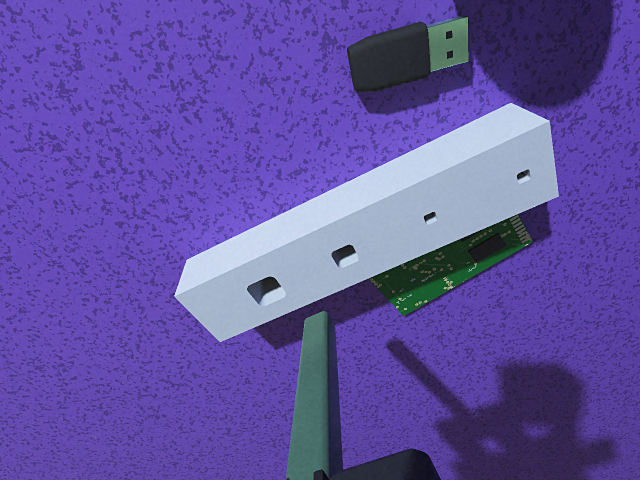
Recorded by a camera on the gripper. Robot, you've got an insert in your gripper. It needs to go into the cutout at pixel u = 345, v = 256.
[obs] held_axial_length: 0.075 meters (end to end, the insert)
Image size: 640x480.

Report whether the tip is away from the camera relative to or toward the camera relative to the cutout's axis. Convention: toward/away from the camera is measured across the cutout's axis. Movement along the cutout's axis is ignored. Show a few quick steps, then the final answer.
Tip at (320, 325), cutout at (345, 256)
Gap along the axis ≈ 22.2 mm
Pushed straight in, it lands at (314, 278)
Its miss has a component of 16.1 px away from the camera
Scale that way ≈ 2.27 px/mm
Offset = 16.1 / 2.27 = 7.1 mm
=> Away
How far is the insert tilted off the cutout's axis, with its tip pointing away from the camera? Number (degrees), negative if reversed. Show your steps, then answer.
If it were straight, the insert would be seen about 47° from end-on
It's seen about 27° from end-on
Its rear end leans 47 - 27 = 20° toward the camera, so its tip points away from the camera
=> +20
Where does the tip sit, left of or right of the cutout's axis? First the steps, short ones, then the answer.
Tip at (320, 325), cutout at (345, 256)
Gap along the axis ≈ 22.2 mm
Pushed straight in, it lands at (314, 278)
Its miss has a component of 34.7 px left
Scale that way ≈ 2.88 px/mm
Offset = 34.7 / 2.88 = 12.0 mm
=> Left
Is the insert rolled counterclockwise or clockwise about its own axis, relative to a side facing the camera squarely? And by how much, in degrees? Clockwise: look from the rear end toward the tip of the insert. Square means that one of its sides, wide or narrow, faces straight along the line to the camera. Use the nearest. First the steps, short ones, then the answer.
Across its tip, its midline runs from (308, 330) to (331, 320)
Square to the camera, that would run from (307, 324) to (332, 325)
So it's rolled about 27° counterclockwise
=> Counterclockwise, 27 degrees
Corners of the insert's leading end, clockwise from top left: (302, 319), (326, 309), (337, 330), (314, 340)
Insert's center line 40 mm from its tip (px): (317, 418)
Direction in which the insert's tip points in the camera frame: [0.01, -0.24, 0.97]
